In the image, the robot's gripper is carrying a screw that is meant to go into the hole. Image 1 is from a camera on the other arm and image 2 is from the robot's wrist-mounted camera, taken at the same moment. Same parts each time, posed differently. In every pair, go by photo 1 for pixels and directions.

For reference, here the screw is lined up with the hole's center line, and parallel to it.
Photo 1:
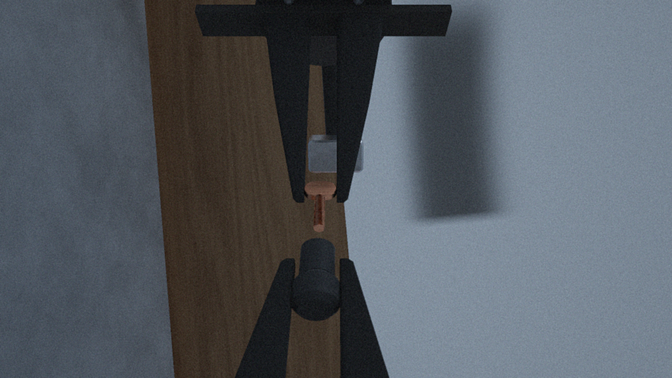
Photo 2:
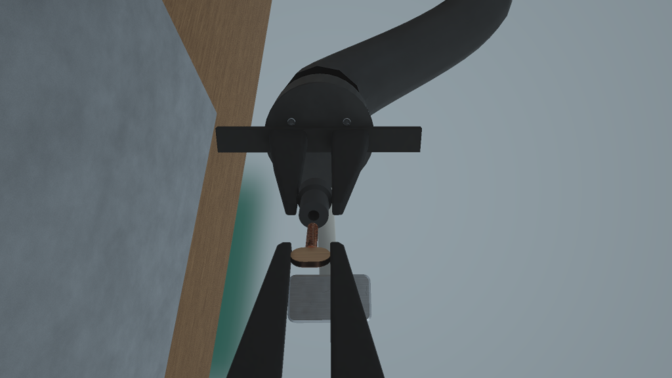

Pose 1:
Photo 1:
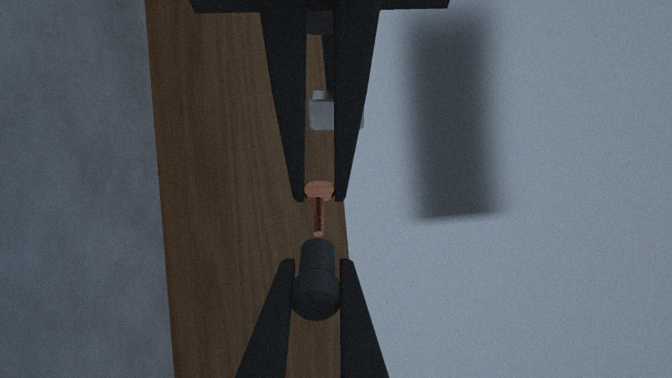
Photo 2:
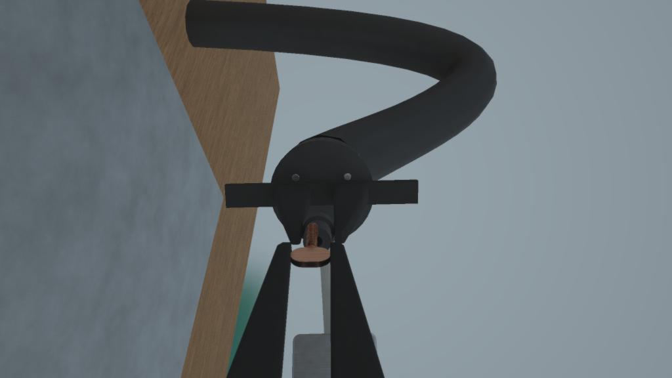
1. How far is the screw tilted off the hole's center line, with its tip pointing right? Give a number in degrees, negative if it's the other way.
1
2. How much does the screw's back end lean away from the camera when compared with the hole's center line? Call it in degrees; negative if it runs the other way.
-12
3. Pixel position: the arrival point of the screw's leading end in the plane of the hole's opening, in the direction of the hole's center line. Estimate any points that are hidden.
[316, 270]
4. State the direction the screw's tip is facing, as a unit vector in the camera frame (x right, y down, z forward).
[0.00, 0.79, -0.61]
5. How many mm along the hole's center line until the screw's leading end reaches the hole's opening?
17.5 mm

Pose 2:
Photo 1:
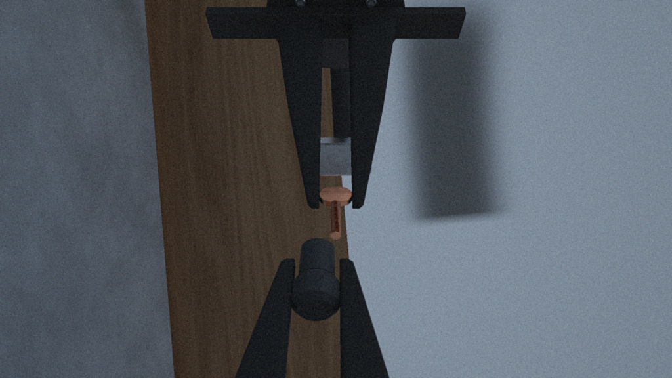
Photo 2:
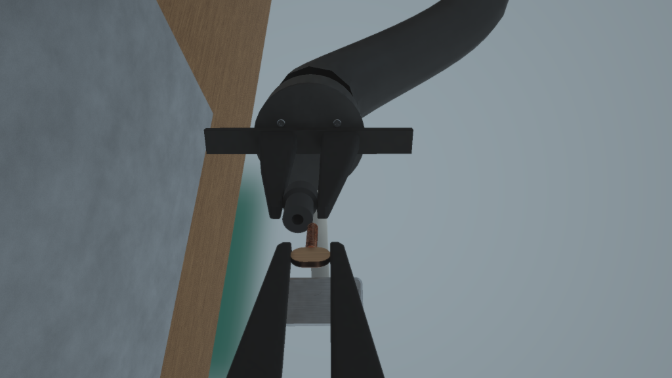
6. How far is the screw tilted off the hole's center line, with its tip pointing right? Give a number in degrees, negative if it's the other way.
0
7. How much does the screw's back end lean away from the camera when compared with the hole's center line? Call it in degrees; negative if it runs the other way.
0
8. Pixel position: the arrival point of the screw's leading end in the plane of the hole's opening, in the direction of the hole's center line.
[335, 249]
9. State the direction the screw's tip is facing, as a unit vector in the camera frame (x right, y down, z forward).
[0.00, 0.65, -0.76]
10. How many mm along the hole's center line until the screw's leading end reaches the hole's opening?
6.4 mm

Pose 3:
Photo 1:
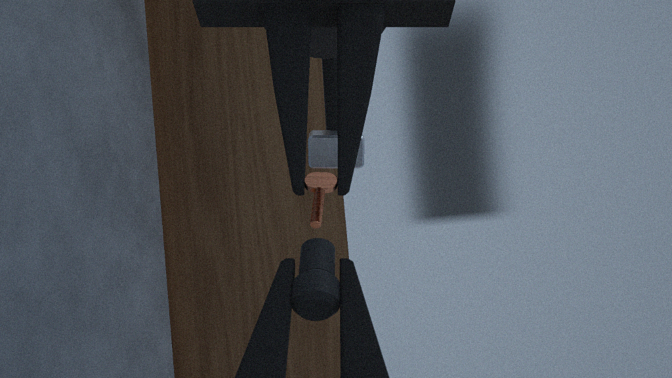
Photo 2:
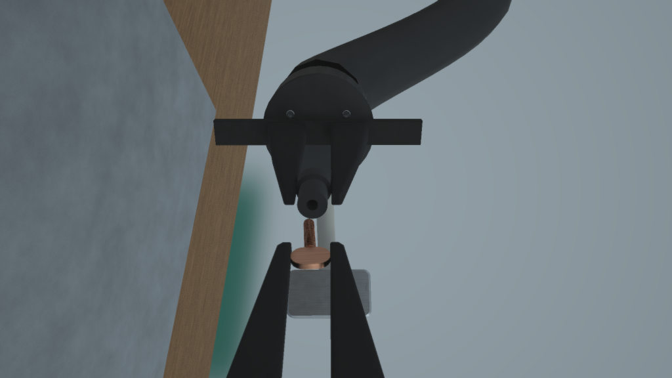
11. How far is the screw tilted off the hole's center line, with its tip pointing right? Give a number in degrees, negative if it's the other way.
-3
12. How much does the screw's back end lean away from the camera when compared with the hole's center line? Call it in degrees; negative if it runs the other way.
-6
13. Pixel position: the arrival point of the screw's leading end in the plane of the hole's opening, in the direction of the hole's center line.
[314, 243]
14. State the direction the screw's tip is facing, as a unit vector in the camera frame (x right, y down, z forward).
[-0.07, 0.72, -0.69]
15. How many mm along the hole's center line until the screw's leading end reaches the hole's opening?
8.4 mm

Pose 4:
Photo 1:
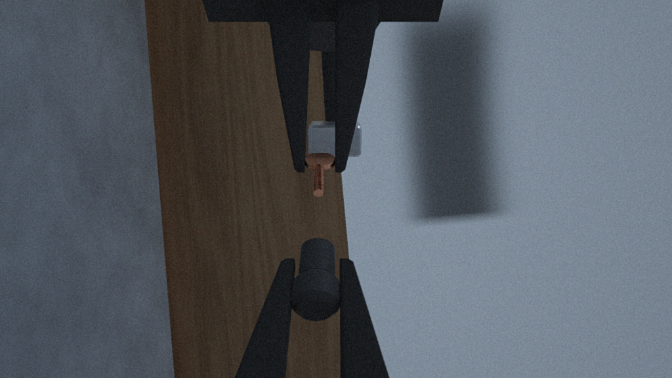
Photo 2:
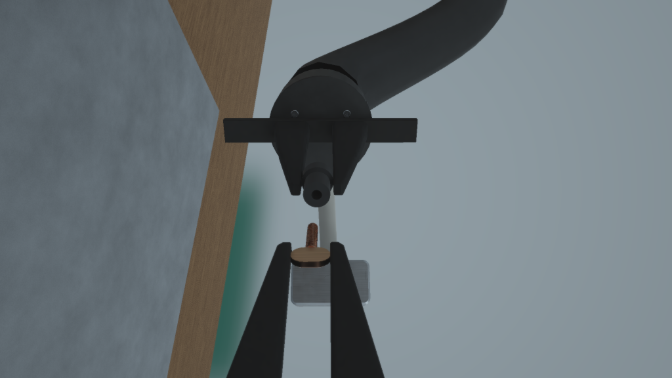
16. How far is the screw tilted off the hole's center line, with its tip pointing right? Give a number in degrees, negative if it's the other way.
0
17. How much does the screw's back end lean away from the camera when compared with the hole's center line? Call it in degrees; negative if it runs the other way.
0
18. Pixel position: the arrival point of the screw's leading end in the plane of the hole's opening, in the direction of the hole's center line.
[315, 247]
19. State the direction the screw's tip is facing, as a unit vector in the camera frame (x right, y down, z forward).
[0.00, 0.65, -0.76]
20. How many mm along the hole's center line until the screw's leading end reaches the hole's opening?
27.8 mm
